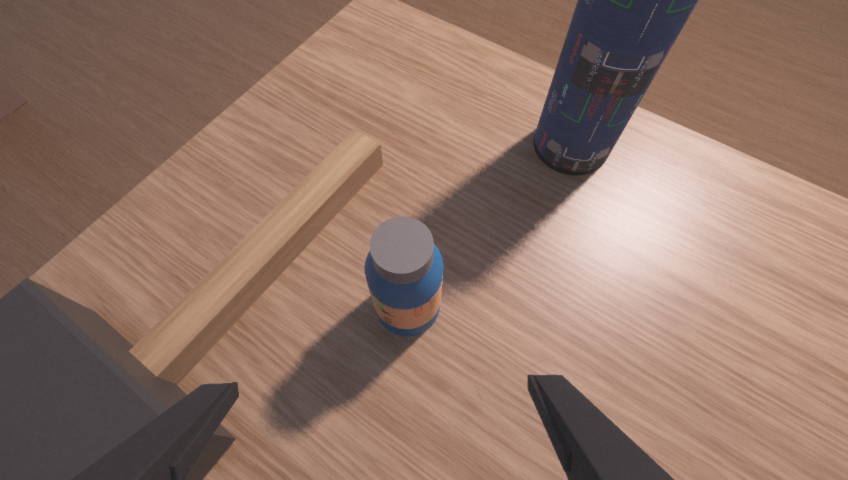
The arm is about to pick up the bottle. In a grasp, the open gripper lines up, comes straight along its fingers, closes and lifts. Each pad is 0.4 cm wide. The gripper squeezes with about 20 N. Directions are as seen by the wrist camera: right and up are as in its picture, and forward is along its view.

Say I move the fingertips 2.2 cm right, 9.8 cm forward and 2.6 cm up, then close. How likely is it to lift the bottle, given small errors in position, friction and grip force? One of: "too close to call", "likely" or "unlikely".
too close to call

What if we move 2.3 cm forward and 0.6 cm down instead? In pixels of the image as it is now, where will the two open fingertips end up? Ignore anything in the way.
(269, 383) and (510, 376)

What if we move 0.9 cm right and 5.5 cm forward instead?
(320, 341) and (516, 336)
